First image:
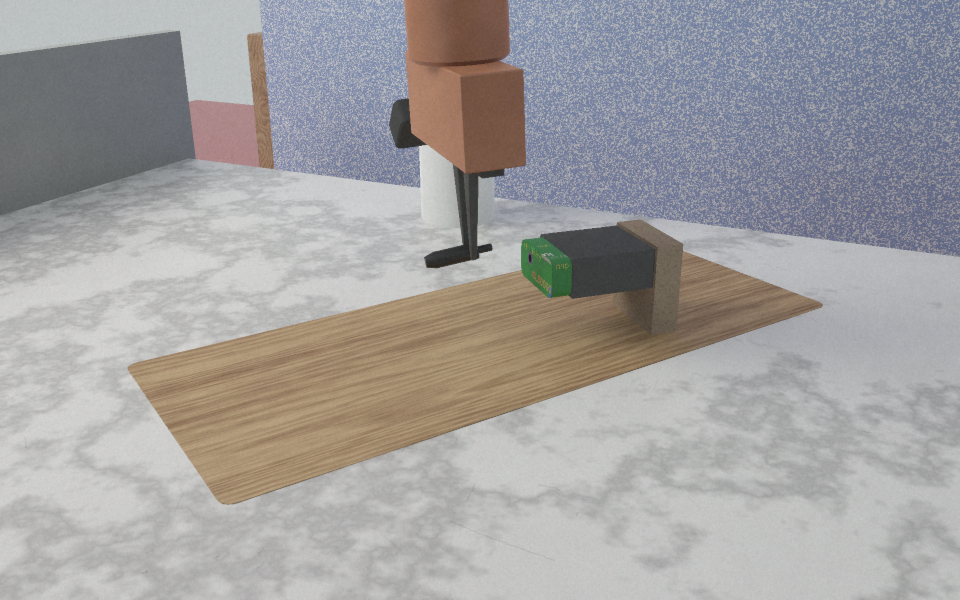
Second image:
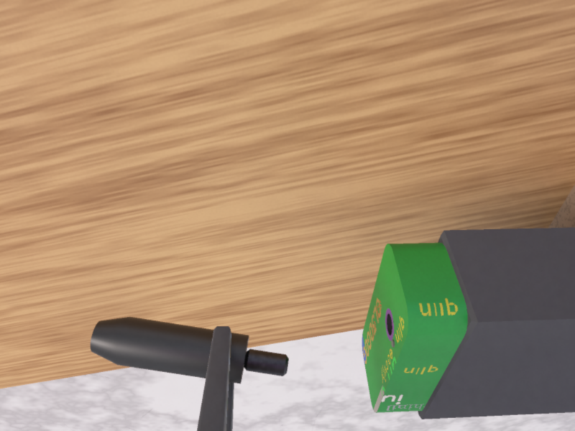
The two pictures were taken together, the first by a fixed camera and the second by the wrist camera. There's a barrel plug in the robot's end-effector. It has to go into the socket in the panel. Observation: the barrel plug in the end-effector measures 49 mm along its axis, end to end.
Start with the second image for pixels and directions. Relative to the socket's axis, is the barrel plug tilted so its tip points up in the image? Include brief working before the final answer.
Tip at (287, 365)
30 mm back along its center line: (170, 347)
If it were straight, that would be at (168, 370)
The difference has a component of 22.6 px up in the image
At about 4.12 px/mm, that's 22.6 / 4.12 = 5.5 mm
Its rear end leans asin(5.5 / 30) = 11° that way, so its tip points down in the image
Answer: No

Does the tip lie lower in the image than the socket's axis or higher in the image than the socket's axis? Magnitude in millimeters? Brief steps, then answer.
Tip at (287, 365), socket at (389, 324)
Gap along the axis ≈ 29.0 mm
Pushed straight in, it lands at (399, 361)
Its miss has a component of 37.5 px down in the image
Scale that way ≈ 3.85 px/mm
Offset = 37.5 / 3.85 = 9.7 mm
Answer: 9.7 mm lower

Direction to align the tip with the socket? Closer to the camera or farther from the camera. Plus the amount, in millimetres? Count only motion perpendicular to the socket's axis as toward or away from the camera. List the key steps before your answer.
The second image: tip at (287, 365), socket at (389, 324)
The first image: tip at (491, 246), socket at (530, 258)
Let g be the gap along the axis, d the offset away from the second image's camera, and s the offset downward in the second image
s ≈ 9.7 mm
In the second image it looks 26.3 mm out along the axis: 0.97 g + 0.25 d - 0.01 s = 26.3
In the first image it looks -11.5 mm across the axis (down is positive): 0.77 d - 0.64 s = -11.5
Solving: g = 29.0 mm, d = -6.9 mm
Answer: 6.9 mm farther
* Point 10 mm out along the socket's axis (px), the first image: (517, 259)
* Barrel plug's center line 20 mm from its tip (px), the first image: (464, 253)
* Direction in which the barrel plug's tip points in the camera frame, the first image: [0.96, -0.23, 0.15]
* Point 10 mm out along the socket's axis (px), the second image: (353, 325)
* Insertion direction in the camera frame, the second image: [1.00, -0.02, 0.06]
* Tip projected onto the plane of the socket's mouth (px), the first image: (529, 242)

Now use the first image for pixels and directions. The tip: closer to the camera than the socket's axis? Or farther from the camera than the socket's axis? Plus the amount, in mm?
2.9 mm closer

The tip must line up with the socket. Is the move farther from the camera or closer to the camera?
Farther
